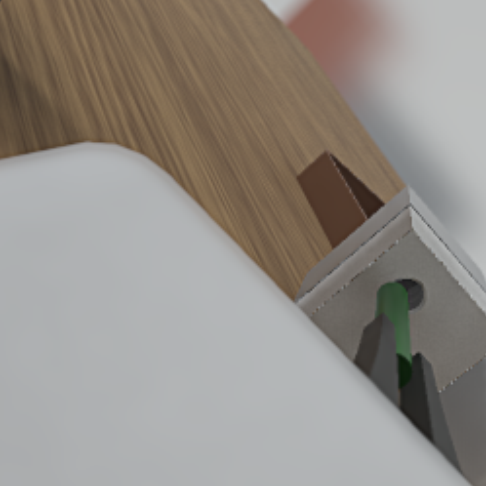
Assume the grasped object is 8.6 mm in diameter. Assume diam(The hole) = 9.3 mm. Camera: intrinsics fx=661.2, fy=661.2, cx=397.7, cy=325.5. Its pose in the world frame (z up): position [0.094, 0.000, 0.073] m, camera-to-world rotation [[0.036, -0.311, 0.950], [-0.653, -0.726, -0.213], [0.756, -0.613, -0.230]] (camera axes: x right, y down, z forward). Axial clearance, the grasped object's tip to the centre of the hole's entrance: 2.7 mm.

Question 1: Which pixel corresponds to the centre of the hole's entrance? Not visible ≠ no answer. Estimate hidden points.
[406, 295]
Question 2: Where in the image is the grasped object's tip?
[392, 297]
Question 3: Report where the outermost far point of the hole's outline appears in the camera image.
[406, 311]
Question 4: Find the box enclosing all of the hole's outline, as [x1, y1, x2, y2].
[390, 279, 423, 311]
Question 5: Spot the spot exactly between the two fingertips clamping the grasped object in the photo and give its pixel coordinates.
[398, 344]
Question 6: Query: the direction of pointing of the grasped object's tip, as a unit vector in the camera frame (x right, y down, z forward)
[0.00, -0.36, 0.93]
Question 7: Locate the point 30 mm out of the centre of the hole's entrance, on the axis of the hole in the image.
[408, 335]
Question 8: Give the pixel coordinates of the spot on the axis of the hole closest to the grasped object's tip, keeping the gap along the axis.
[406, 299]
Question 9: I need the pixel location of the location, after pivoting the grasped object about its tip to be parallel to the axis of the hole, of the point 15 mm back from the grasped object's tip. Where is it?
[391, 315]
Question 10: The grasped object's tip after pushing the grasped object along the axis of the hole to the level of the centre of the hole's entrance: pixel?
[392, 293]
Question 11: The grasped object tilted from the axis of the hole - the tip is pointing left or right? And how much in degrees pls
0 degrees
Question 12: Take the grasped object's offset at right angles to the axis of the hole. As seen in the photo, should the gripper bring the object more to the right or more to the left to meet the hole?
It should bring it more to the right.
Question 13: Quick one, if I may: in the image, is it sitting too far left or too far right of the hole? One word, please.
left
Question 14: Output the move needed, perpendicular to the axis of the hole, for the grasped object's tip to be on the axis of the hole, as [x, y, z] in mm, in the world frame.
[0.2, -3.0, 2.7]
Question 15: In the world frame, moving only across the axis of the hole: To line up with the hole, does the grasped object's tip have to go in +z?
yes
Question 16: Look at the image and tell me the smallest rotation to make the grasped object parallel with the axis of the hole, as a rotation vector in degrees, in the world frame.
[0, 0, 0]
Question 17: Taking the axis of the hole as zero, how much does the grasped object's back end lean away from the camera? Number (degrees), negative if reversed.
0
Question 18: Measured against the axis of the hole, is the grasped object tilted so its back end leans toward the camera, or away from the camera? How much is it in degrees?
0 degrees
